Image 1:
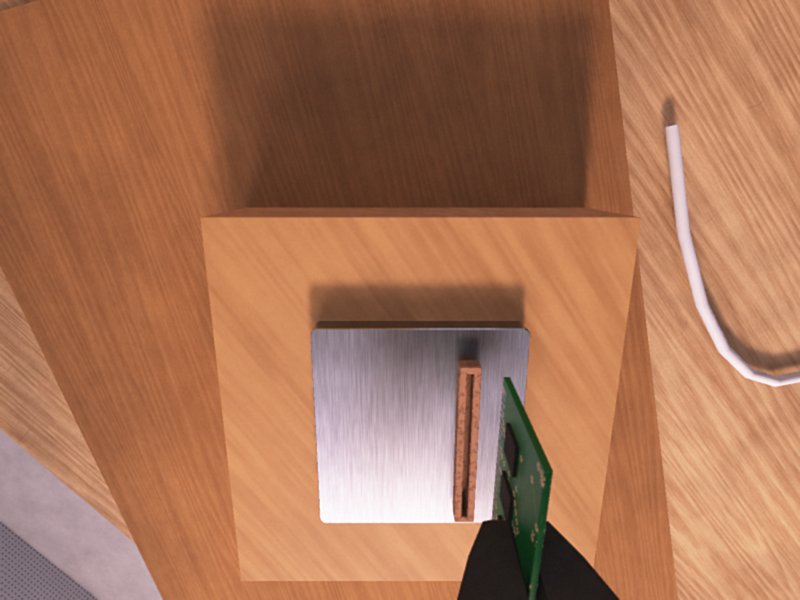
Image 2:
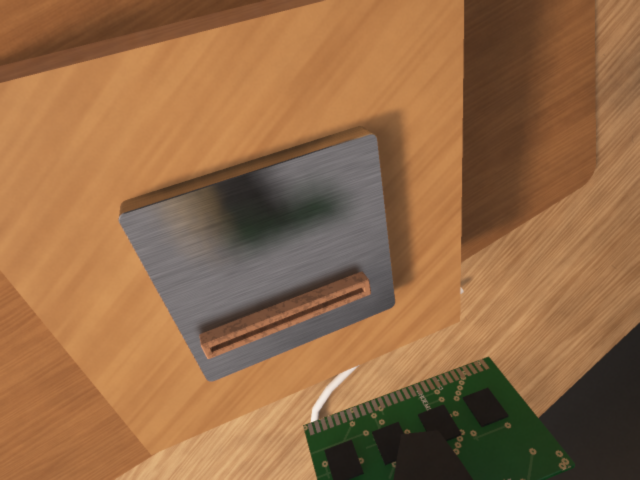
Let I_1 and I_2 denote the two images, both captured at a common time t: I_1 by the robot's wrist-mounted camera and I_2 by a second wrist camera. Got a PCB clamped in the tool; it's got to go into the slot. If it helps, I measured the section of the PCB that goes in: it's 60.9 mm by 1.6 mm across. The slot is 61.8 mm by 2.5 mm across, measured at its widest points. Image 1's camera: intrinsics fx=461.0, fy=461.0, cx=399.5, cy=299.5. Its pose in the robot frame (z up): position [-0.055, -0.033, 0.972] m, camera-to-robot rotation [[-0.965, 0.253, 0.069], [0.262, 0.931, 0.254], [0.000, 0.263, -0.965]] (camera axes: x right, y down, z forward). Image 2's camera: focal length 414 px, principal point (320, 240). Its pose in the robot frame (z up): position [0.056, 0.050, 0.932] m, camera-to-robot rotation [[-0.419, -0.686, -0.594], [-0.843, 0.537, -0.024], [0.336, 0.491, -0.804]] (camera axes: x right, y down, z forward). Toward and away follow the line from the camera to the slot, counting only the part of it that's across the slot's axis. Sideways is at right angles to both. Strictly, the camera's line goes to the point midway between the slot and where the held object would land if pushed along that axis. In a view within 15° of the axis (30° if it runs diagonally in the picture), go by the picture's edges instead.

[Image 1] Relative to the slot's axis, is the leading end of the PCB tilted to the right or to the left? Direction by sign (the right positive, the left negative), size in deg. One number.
1
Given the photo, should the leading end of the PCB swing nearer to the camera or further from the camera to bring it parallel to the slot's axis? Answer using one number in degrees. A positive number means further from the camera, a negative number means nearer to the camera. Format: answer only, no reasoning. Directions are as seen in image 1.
4
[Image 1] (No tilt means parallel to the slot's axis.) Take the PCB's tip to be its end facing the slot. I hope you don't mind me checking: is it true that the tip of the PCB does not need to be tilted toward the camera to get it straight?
Yes
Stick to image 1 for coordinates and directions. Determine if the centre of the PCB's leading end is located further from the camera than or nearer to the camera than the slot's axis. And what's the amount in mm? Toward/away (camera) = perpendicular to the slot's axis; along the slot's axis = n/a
20 mm nearer
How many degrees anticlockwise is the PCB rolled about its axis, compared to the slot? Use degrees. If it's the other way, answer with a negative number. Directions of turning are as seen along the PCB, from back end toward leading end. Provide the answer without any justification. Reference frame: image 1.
0
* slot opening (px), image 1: (467, 448)
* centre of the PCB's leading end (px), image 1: (498, 474)
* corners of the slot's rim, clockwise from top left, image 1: (467, 374), (474, 374), (467, 516), (461, 516)
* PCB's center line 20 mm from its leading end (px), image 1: (515, 533)
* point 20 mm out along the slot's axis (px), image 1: (475, 482)
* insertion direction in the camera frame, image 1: [0.00, -0.26, 0.96]
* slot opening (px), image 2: (290, 318)
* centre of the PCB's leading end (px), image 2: (398, 390)
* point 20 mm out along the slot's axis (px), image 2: (307, 356)
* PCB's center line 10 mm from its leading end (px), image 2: (413, 419)
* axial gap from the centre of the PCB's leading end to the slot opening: 45 mm
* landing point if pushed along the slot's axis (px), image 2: (342, 300)
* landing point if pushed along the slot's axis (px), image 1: (473, 398)
